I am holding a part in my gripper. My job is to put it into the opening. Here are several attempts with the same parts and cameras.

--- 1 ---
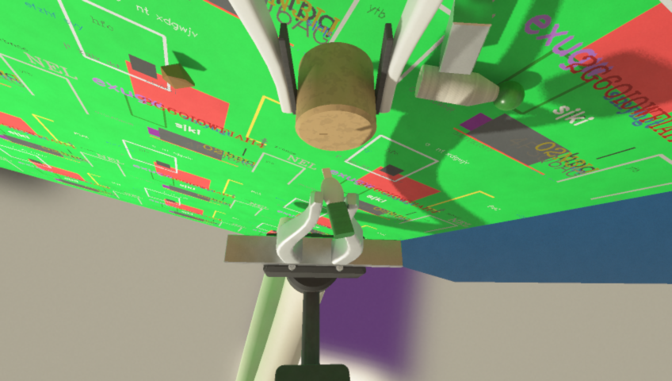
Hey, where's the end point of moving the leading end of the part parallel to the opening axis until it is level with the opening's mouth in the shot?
(326, 138)

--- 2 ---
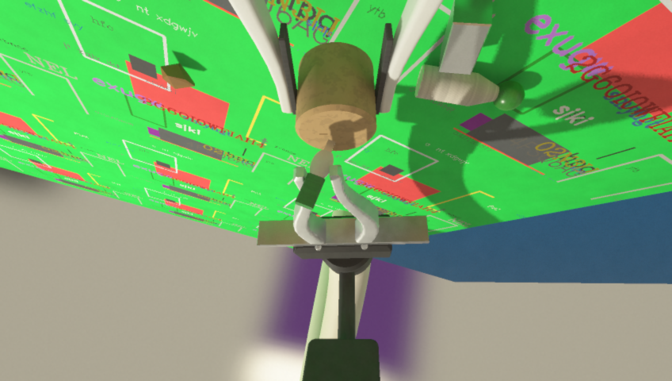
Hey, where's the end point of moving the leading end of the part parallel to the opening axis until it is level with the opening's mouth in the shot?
(332, 135)

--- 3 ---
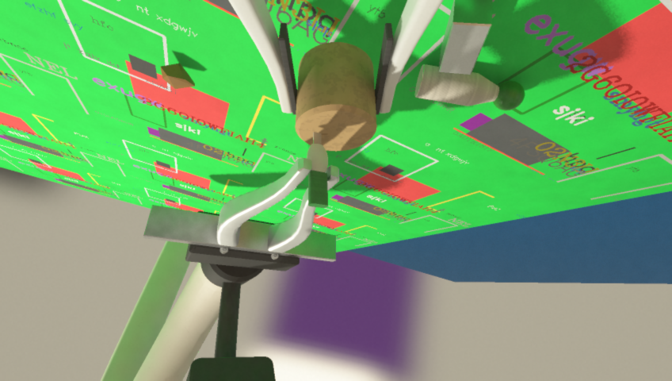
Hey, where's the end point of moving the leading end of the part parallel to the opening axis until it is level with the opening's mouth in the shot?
(317, 128)
